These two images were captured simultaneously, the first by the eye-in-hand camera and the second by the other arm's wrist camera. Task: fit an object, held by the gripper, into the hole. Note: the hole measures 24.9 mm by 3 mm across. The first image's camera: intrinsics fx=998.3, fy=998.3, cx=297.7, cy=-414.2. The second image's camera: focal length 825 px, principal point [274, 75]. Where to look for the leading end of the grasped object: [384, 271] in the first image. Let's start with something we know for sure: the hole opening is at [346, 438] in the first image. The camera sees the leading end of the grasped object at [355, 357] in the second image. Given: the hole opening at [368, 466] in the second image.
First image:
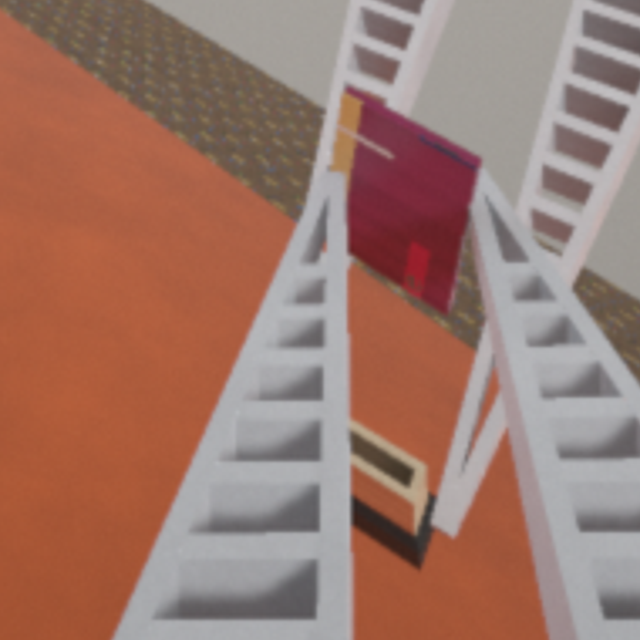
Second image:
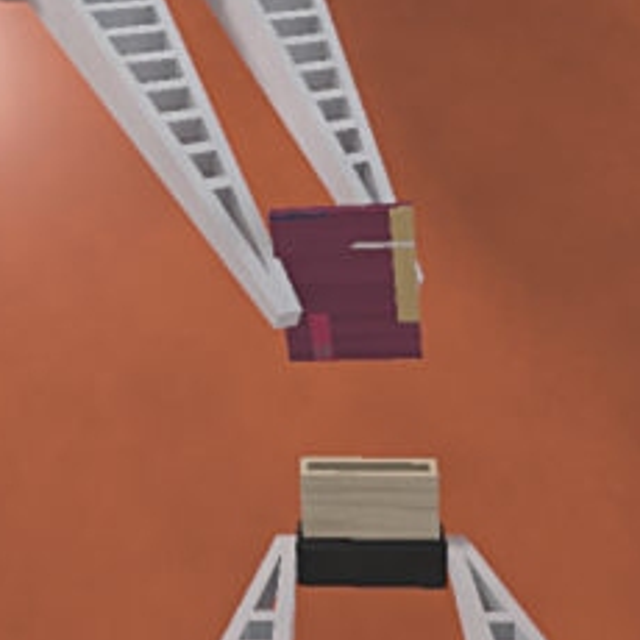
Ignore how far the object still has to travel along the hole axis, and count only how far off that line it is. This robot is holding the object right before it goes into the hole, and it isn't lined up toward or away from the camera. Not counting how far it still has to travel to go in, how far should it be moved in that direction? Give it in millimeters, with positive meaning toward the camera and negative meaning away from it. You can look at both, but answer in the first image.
+11.2 mm

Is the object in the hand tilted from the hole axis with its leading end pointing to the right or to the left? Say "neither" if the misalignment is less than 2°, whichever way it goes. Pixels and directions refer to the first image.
Left

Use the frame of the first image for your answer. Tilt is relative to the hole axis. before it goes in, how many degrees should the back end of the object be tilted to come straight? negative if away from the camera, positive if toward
+12°

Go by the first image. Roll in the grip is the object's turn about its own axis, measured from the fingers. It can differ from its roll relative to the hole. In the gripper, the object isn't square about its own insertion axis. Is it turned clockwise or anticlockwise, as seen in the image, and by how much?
clockwise, 29°

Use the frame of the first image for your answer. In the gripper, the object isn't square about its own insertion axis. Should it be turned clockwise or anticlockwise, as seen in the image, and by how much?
anticlockwise, 29°
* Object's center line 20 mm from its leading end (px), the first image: [400, 181]
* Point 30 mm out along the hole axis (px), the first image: [336, 356]
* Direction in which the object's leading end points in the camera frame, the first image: [-0.11, 0.95, 0.30]
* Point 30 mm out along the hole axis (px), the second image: [363, 327]
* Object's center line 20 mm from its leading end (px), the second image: [345, 267]
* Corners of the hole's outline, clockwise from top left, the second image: [307, 461], [429, 462], [430, 471], [306, 470]
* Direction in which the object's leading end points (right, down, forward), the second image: [0.12, 0.91, 0.40]
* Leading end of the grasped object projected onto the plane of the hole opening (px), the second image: [360, 513]
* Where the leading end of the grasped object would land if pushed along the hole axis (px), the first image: [390, 358]
